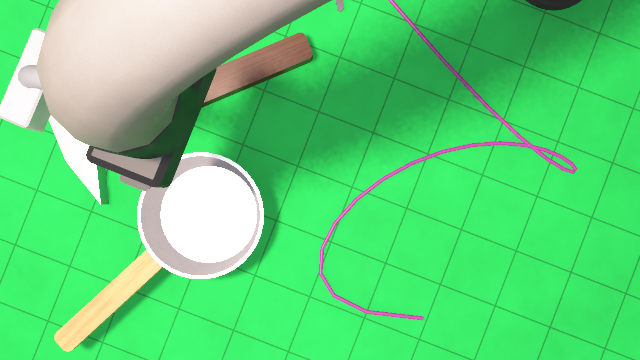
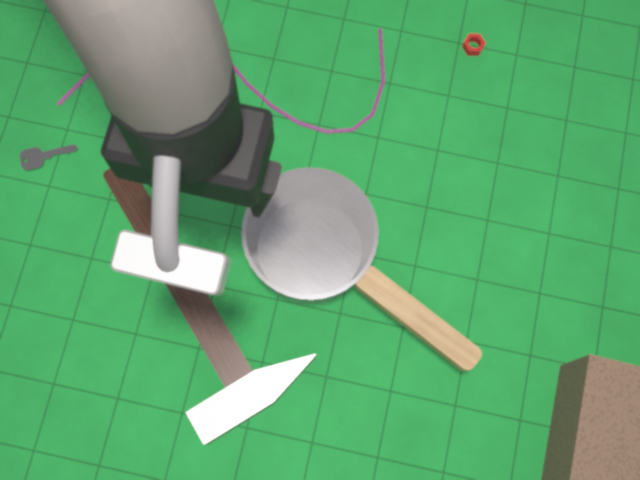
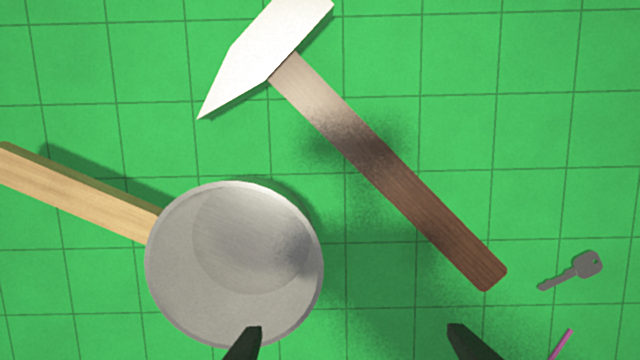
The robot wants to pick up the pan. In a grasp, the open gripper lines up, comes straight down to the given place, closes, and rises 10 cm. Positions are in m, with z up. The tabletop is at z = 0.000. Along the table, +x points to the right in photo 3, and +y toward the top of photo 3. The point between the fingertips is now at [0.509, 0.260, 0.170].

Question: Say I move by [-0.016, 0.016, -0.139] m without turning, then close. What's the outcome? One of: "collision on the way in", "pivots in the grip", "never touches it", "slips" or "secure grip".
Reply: pivots in the grip
